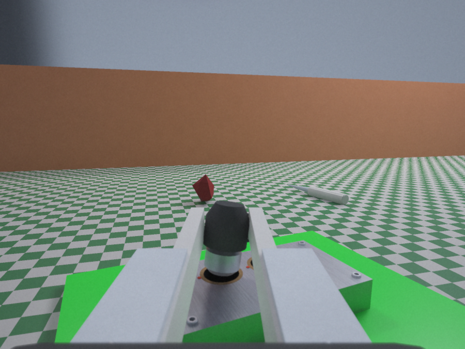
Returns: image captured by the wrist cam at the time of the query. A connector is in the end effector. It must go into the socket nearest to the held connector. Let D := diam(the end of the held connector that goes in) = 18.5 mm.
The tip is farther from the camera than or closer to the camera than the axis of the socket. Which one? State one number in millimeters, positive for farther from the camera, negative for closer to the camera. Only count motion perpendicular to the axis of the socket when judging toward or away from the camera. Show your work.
Tip at [221, 270], socket at [221, 273]
Gap along the axis ≈ 3.8 mm
Pushed straight in, it lands at [221, 277]
Its miss has a component of 4.1 px closer to the camera
Scale that way ≈ 0.96 px/mm
Offset = 4.1 / 0.96 = 4.3 mm
So: -4.3
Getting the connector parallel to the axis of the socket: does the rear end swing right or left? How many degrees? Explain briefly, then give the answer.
Tip at [221, 270]
30 mm back along its center line: [228, 213]
If it were straight, that would be at [220, 214]
The difference has a component of 7.7 px right
At about 2.0 px/mm, that's 7.7 / 2.0 = 3.8 mm
Its rear end leans asin(3.8 / 30) = 7° that way, so its tip points left
So: 7° left
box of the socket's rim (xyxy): [203, 264, 239, 282]
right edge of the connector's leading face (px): [233, 272]
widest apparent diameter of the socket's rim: 36 px
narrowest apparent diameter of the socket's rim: 18 px
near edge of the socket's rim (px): [221, 282]
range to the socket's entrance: 16.7 cm
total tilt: 9°
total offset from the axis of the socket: 4.3 mm
